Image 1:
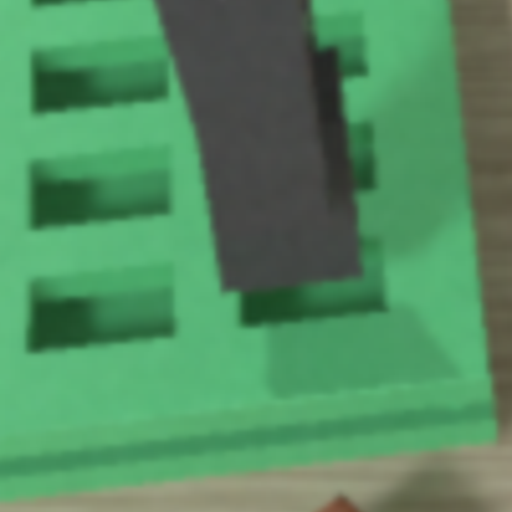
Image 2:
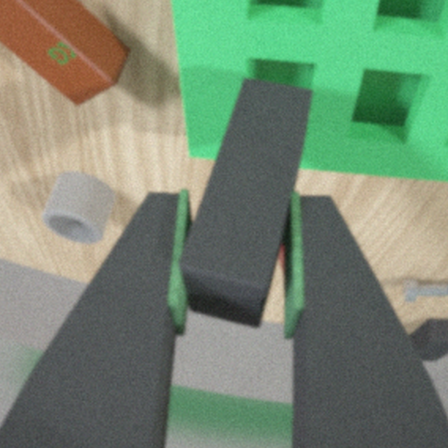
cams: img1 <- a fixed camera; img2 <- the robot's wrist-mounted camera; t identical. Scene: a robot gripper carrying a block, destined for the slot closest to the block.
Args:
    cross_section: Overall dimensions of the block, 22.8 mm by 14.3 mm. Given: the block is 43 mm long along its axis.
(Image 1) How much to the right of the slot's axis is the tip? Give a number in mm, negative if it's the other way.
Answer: -2.6
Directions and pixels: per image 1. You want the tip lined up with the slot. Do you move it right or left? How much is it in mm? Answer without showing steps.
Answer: right, 2.6 mm
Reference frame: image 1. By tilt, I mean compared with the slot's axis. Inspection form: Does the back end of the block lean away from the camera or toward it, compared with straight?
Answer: The back end leans 7° toward the camera.
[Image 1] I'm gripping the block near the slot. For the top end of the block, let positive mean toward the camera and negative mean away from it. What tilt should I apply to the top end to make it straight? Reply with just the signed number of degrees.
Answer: -7
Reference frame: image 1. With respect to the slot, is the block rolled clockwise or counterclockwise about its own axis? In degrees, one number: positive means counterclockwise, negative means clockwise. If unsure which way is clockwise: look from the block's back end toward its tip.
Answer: 0
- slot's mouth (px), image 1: (311, 282)
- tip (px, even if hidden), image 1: (290, 250)
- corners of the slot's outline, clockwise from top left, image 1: (236, 254), (381, 236), (388, 311), (239, 328)
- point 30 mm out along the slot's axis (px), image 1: (292, 156)
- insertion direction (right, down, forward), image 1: [0.07, 0.80, 0.59]
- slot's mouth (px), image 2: (278, 98)
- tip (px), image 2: (275, 117)
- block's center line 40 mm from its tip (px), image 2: (227, 285)
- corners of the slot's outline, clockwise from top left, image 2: (246, 57), (317, 63), (306, 134), (244, 128)
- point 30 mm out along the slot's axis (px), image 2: (266, 208)
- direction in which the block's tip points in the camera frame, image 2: [0.30, -0.72, 0.63]
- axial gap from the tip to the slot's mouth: 8.4 mm
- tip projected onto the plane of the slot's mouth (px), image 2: (278, 90)
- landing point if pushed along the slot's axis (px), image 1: (295, 285)
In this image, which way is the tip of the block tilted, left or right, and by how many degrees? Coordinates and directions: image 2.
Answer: Right, 7 degrees
